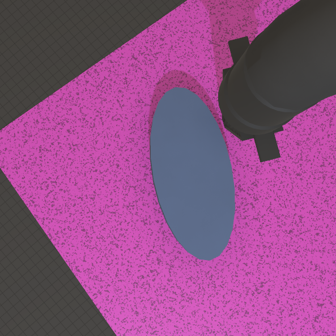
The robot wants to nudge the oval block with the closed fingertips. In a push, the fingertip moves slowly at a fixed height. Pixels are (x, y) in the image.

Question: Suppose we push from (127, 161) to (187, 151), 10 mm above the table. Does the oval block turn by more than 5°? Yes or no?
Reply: Yes

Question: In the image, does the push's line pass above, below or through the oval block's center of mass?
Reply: Above it
